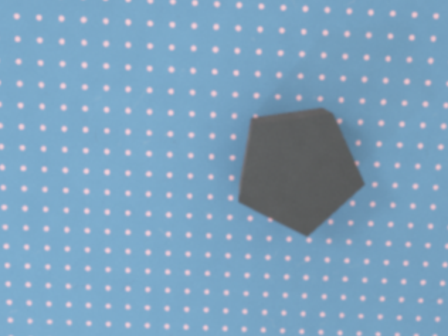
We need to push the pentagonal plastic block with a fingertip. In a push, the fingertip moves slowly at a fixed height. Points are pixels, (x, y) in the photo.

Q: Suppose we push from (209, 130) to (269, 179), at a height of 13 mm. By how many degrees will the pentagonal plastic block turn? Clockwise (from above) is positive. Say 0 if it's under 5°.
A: -17
